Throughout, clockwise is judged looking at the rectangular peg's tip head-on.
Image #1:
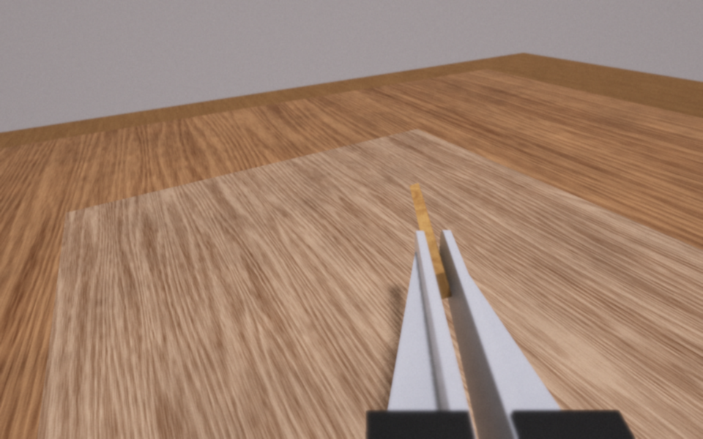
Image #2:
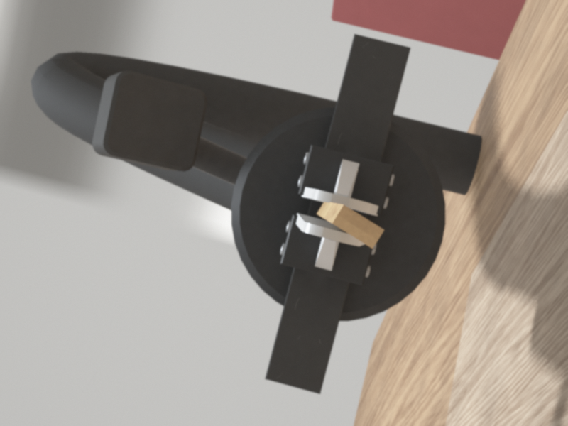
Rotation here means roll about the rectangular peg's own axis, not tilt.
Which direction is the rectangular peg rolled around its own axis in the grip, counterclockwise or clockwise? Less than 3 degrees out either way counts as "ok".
clockwise
